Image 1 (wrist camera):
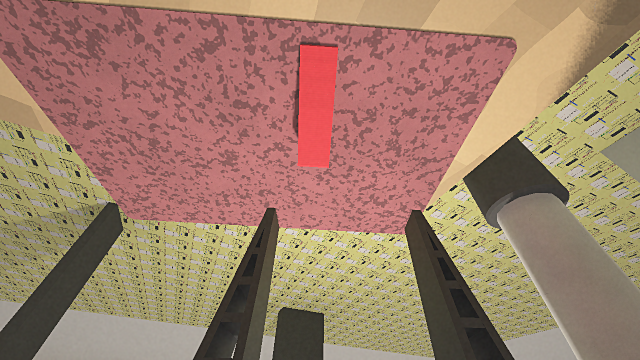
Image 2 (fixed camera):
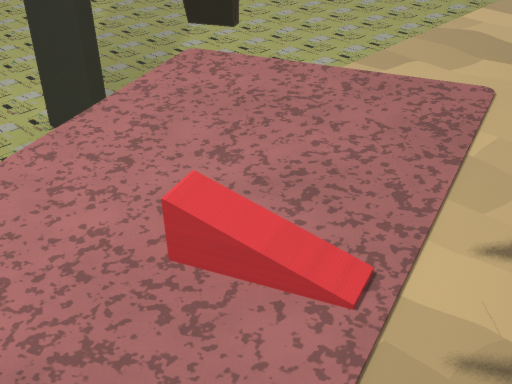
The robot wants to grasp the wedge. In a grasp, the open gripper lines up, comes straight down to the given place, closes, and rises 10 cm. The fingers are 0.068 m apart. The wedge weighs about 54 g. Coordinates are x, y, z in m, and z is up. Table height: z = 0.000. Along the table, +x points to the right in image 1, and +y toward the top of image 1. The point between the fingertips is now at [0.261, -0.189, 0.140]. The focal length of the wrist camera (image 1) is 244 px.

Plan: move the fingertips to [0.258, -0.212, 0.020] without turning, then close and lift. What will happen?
It's held firmly, and lifts cleanly.

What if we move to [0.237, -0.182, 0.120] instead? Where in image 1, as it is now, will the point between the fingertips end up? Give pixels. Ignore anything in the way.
[298, 181]

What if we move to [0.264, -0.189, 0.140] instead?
[348, 219]

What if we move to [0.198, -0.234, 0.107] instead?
[252, 217]

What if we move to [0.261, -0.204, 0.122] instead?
[339, 209]
